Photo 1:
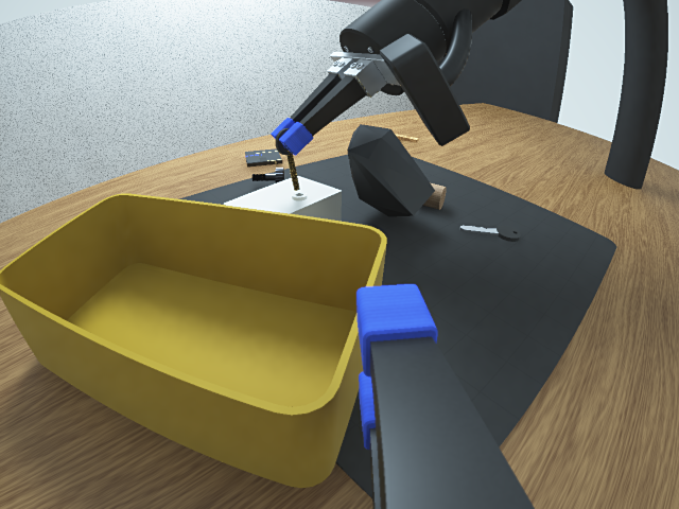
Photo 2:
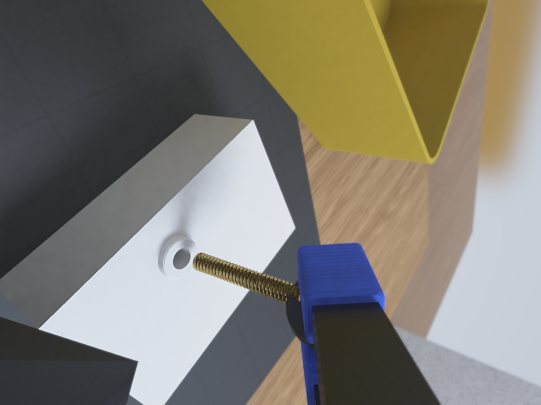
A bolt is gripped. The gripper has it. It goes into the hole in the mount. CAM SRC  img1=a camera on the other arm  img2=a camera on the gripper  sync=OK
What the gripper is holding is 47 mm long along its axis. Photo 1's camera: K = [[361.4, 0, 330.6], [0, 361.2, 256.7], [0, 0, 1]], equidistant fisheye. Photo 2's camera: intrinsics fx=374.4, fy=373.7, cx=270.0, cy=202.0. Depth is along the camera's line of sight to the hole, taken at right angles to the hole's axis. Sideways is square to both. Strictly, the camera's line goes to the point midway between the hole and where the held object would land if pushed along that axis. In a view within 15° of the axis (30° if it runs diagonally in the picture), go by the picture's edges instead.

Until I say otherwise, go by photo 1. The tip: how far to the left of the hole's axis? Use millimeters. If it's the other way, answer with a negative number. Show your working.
Tip at (297, 189), hole at (299, 194)
Gap along the axis ≈ 4.5 mm
Pushed straight in, it lands at (297, 195)
Its miss has a component of 2.2 px left
Scale that way ≈ 1.35 px/mm
Offset = 2.2 / 1.35 = 1.6 mm
So: 1.6
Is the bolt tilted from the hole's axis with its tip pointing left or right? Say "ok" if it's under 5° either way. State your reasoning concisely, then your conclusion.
Tip at (297, 189)
30 mm back along its center line: (288, 151)
If it were straight, that would be at (296, 150)
The difference has a component of 7.3 px left
At about 1.42 px/mm, that's 7.3 / 1.42 = 5.1 mm
Its back end leans asin(5.1 / 30) = 10° that way, so its tip points right
So: right
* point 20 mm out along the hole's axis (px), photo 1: (298, 169)
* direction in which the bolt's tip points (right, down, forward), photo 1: [0.15, 0.82, 0.55]
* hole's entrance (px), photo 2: (181, 258)
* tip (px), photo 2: (198, 260)
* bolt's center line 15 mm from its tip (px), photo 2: (245, 277)
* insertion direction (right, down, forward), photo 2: [-0.77, -0.21, 0.60]
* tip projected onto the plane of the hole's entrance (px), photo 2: (187, 255)
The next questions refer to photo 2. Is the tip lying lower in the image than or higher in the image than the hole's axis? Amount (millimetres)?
1.3 mm higher
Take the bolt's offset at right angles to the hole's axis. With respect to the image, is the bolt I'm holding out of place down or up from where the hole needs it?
up
